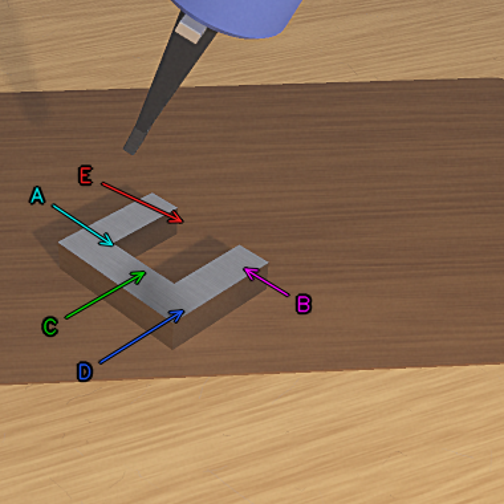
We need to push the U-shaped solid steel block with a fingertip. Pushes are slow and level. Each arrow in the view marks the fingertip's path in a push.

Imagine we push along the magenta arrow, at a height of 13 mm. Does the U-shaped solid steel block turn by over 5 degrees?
Yes
